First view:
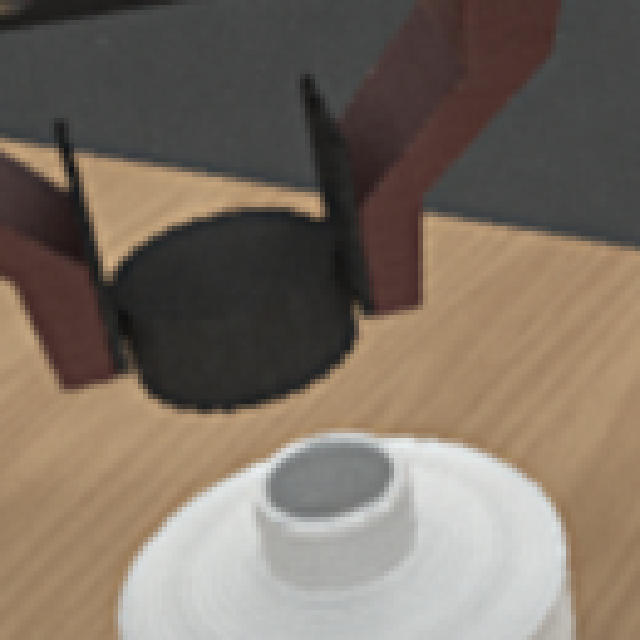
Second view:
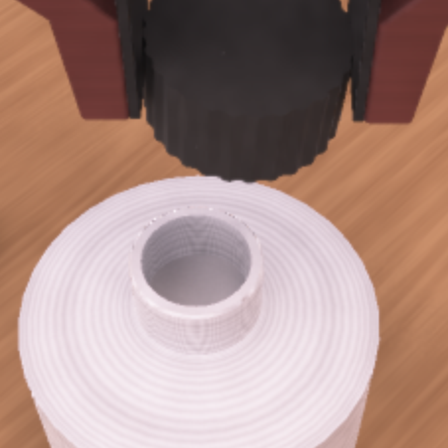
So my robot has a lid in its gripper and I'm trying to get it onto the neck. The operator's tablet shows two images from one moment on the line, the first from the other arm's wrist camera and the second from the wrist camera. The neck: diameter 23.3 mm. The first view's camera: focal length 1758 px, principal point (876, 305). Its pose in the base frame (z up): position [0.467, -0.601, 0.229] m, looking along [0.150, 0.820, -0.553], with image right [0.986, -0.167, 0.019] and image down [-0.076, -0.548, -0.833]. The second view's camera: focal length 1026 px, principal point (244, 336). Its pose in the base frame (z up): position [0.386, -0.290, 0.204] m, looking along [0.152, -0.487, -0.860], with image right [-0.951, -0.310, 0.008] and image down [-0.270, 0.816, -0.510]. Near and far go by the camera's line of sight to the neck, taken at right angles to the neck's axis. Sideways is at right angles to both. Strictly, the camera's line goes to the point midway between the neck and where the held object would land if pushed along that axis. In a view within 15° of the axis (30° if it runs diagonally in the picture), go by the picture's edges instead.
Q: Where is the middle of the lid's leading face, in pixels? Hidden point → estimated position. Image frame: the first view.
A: (250, 349)
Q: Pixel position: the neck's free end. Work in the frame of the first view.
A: (329, 478)
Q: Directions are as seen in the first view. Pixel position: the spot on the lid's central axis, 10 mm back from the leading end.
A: (231, 287)
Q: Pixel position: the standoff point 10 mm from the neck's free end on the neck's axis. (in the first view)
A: (319, 425)
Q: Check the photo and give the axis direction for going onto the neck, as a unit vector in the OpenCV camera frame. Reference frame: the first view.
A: [-0.02, 0.83, 0.55]
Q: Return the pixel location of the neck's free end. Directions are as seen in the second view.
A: (196, 259)
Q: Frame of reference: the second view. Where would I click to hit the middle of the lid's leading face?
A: (242, 102)
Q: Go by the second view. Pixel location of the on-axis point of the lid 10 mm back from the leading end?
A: (247, 55)
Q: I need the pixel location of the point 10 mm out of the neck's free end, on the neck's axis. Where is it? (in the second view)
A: (194, 224)
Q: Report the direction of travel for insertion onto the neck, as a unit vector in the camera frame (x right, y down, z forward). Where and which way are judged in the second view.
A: [-0.01, 0.51, 0.86]
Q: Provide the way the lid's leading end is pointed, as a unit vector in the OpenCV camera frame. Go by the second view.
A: [-0.07, 0.47, 0.88]
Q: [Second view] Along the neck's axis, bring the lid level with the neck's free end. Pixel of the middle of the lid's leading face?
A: (241, 226)
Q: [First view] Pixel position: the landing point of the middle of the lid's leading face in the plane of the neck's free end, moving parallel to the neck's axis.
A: (287, 520)
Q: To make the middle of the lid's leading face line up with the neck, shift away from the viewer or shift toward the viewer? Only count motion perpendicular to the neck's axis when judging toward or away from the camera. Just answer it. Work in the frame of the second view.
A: toward
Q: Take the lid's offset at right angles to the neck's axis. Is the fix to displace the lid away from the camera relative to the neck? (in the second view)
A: No
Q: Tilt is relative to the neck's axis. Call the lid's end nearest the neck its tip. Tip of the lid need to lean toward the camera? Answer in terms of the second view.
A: Yes
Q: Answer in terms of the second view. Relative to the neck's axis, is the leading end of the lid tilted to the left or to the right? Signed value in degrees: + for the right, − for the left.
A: -4
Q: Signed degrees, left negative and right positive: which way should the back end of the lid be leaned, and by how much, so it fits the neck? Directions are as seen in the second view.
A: -4°
